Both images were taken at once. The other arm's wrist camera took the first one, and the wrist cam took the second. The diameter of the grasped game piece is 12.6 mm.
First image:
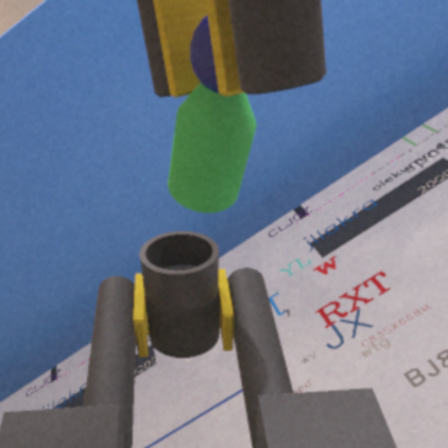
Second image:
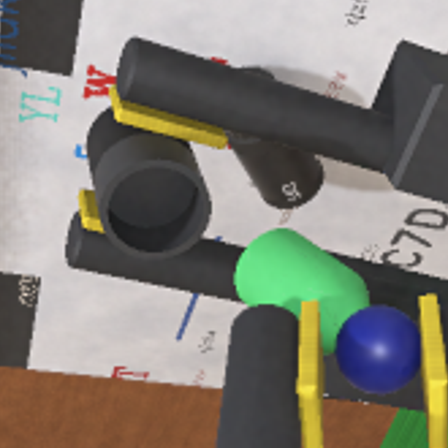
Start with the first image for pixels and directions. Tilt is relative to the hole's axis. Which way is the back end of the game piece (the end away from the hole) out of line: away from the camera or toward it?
Toward it
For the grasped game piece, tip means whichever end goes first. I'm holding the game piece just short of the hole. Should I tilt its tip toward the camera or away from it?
Toward the camera.
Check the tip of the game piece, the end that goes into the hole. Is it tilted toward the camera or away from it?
Away from it
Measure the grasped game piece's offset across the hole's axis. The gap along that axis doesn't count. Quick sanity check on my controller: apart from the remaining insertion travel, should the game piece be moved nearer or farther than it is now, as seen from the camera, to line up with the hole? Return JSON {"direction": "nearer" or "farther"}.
{"direction": "farther"}
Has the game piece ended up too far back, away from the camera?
No
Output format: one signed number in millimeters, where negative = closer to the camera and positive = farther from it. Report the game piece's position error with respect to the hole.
-12.5
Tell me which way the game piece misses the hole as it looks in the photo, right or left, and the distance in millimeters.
Right, 5.2 millimeters
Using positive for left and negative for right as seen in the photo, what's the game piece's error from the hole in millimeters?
-5.2 mm
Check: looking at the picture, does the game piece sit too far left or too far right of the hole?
Too far right
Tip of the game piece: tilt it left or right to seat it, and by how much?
Right by 9°
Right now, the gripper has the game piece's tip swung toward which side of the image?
Left
